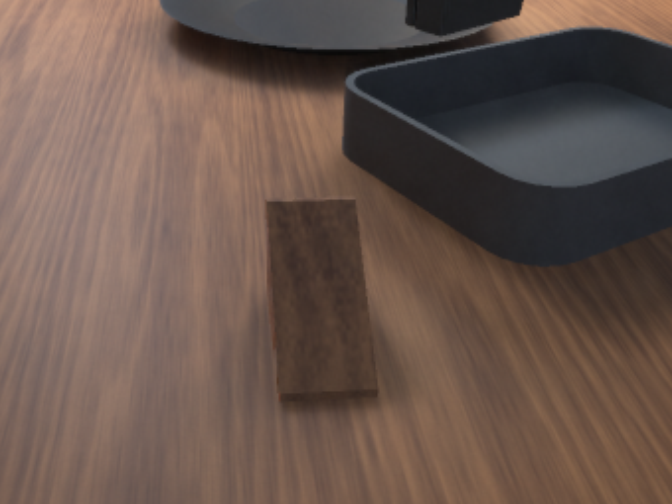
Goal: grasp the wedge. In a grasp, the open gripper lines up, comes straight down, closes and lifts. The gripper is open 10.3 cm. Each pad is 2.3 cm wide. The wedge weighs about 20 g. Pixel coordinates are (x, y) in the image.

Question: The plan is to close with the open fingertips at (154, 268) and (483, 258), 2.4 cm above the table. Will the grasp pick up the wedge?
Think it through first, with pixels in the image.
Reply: Way in: clear.
The fingers overlap it by 0.8 cm from their tips.
Width at the pads: 2.8 cm
Once gripped, the pads press on it head-on.
Weight: about 20 g
Center of mass: (315, 293), 0.5 cm horizontally from the middle of where it's gripped
The pads can hold that.
Answer: Yes.
